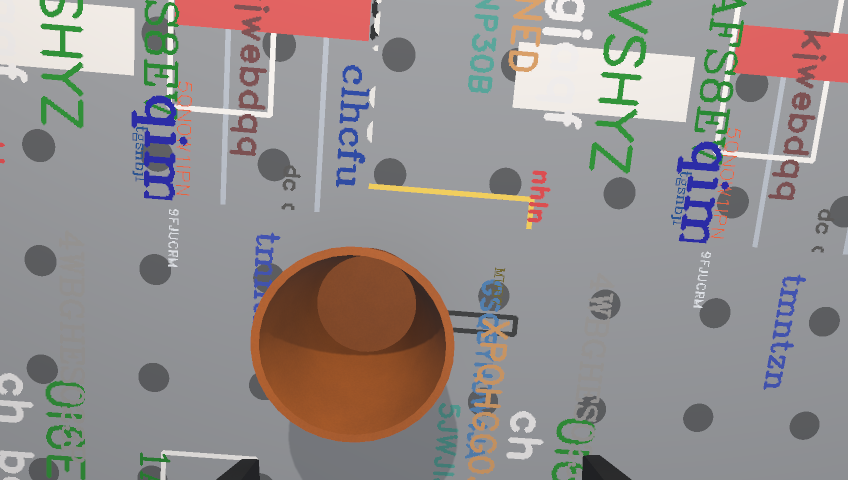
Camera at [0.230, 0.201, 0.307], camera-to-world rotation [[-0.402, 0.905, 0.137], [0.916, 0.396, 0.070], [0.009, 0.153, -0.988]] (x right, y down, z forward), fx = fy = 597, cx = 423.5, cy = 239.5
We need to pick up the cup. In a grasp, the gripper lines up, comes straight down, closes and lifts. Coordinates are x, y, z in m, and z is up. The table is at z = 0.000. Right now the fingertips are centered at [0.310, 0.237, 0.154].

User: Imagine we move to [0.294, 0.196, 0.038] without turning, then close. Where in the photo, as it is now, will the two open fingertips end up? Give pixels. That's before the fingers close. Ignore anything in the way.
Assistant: [255, 273] and [449, 272]

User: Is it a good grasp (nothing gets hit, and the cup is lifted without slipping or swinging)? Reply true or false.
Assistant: true

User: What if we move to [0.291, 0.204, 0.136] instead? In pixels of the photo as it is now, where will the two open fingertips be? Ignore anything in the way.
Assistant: [195, 345] and [494, 342]
